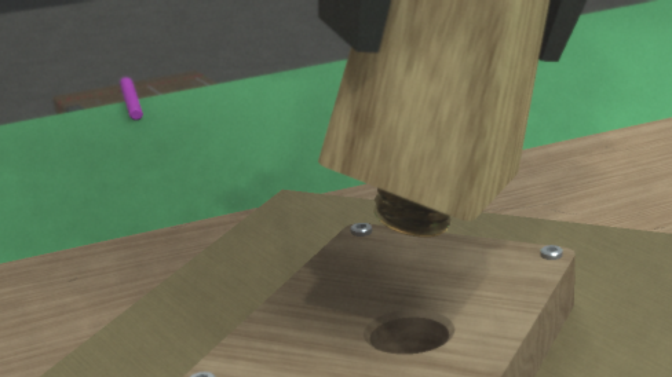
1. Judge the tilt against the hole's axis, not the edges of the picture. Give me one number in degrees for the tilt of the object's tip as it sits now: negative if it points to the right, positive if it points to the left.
+15°
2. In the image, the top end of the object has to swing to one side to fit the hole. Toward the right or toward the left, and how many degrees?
Toward the left, 15°
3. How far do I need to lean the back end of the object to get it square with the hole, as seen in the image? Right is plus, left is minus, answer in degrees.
-15°
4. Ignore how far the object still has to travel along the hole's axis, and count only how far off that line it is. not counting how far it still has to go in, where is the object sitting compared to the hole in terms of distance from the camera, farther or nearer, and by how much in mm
nearer, 1.3 mm
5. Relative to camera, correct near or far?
Far
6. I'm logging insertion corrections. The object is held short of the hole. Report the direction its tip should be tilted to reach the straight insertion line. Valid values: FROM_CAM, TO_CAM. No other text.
TO_CAM
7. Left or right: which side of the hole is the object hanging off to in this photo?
right
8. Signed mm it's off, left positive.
-2.0 mm
